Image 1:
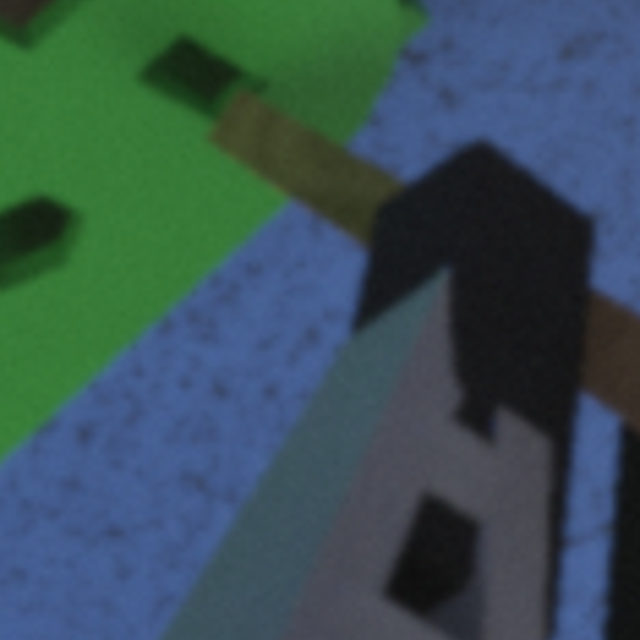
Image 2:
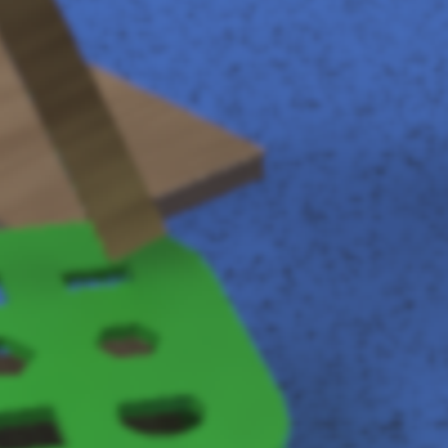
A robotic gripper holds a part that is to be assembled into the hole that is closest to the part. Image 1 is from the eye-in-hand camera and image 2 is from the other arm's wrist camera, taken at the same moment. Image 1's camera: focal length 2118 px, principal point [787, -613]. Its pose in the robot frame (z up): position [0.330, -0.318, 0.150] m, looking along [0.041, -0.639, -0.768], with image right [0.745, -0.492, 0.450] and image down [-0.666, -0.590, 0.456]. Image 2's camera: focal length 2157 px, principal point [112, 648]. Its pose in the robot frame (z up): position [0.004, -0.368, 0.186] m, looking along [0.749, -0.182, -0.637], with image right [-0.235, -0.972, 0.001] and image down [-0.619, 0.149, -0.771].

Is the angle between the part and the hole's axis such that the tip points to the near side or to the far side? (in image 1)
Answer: Far side
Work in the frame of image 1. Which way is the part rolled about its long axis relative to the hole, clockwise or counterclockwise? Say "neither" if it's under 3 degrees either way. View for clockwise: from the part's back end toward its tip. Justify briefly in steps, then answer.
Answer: Across its tip, its midline runs from [250, 171] to [285, 120]
Matched to the hole, that would run from [250, 171] to [285, 120]
So it's rolled about 0°
Answer: neither
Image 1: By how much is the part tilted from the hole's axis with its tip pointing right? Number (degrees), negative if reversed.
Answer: -12
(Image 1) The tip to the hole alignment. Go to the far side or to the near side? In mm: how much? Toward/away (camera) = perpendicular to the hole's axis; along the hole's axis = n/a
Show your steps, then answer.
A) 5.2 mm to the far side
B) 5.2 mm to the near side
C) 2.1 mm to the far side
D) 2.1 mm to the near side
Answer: Image 1: tip at [267, 145], hole at [201, 81]
Image 2: tip at [137, 246], hole at [97, 275]
Let g be the gap along the axis, d the offset away from image 1's camera, and s the offset to the right in image 1
s ≈ 3.0 mm
In image 1 it looks 6.3 mm out along the axis: 0.73 g + 0.68 d - 0.01 s = 6.3
In image 2 it looks 5.8 mm across the axis (right is positive): 0.97 d + 0.26 s = 5.8
Solving: g = 3.9 mm, d = 5.2 mm
Answer: B
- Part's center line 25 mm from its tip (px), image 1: [385, 217]
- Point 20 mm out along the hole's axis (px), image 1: [270, 287]
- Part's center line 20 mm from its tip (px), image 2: [75, 116]
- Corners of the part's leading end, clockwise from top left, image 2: [107, 260], [163, 231], [168, 232], [111, 262]
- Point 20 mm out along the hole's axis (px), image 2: [96, 147]
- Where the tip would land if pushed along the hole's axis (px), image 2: [137, 270]
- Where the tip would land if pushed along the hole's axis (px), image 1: [254, 109]
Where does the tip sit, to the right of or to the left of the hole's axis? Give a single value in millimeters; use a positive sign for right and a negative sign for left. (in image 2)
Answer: 5.8
